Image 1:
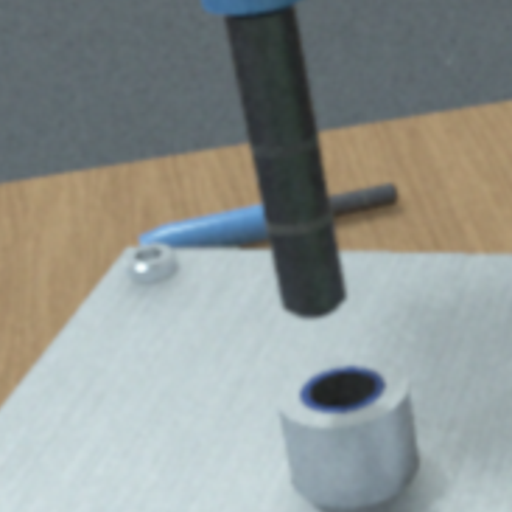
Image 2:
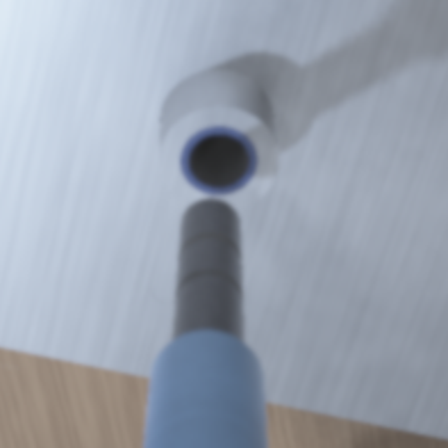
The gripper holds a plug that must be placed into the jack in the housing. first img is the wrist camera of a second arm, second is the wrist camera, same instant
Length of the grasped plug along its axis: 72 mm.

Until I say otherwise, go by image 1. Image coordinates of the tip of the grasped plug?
(316, 309)
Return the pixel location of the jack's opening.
(342, 389)
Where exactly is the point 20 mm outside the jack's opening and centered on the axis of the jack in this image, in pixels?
(313, 210)
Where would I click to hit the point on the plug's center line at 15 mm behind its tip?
(288, 161)
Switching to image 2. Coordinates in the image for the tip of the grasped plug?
(210, 222)
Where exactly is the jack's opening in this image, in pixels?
(218, 161)
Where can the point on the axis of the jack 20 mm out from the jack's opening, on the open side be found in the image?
(224, 259)
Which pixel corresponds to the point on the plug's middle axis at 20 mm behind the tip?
(208, 319)
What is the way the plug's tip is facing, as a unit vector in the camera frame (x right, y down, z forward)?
[0.04, -0.32, 0.95]
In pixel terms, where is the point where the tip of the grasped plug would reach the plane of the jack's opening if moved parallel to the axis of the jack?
(209, 173)
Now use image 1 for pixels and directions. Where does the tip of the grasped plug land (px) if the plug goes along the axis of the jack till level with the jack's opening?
(331, 399)
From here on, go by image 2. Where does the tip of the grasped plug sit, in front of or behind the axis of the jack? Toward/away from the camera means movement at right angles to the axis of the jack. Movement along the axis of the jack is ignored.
behind
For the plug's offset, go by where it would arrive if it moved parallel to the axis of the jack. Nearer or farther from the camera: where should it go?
nearer
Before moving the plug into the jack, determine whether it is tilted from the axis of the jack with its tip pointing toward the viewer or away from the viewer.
away
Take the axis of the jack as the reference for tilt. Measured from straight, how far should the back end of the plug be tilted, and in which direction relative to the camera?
5°, away from the camera
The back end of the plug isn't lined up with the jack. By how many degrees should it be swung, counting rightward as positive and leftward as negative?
+2°
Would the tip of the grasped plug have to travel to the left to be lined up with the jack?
no
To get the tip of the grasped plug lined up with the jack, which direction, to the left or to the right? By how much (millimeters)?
1 mm right
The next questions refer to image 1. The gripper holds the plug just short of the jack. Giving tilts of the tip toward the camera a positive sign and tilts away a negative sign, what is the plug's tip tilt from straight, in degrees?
+5°
